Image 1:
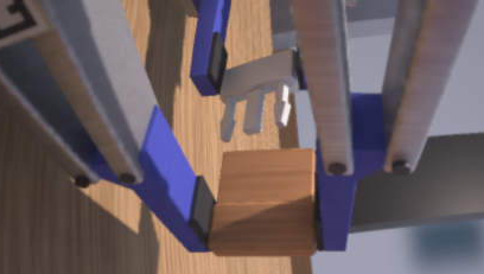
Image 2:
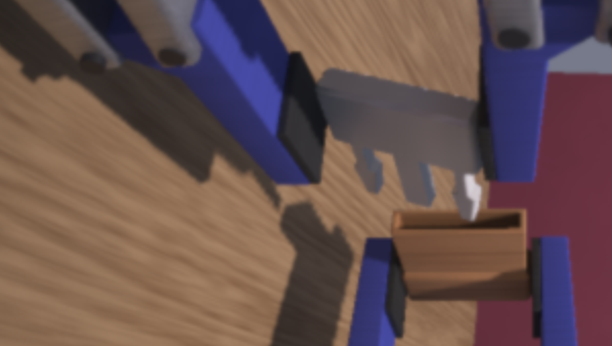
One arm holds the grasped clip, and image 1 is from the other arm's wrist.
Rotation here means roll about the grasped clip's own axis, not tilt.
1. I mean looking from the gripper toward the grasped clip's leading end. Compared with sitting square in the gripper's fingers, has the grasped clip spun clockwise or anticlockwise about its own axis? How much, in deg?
clockwise, 18°
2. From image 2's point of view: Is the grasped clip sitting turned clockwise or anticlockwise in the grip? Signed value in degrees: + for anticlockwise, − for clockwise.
-18
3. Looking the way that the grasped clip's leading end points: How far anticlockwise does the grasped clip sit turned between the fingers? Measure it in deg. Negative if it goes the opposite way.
-18
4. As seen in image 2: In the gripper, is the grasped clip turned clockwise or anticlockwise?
clockwise
